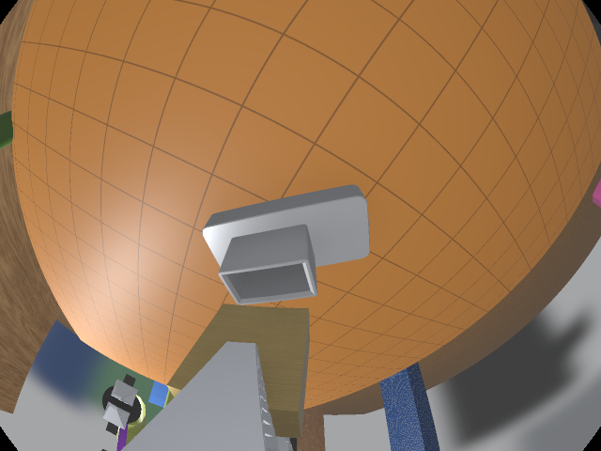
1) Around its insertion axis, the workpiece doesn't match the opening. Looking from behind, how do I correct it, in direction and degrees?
Counter-clockwise by 10°
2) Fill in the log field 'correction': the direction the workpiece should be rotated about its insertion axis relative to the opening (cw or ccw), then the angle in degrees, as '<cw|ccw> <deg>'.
ccw 10
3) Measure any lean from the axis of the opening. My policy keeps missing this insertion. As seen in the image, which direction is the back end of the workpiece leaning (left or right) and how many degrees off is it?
Left, 8 degrees
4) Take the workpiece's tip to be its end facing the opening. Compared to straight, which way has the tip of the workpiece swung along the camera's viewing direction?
Away from the camera
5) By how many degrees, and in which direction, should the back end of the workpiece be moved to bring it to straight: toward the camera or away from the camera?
19°, away from the camera
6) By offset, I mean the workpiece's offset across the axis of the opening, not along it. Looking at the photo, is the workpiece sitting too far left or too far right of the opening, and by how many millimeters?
Too far right, 1 mm
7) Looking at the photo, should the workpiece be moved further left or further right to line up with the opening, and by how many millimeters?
Further left, 1 mm
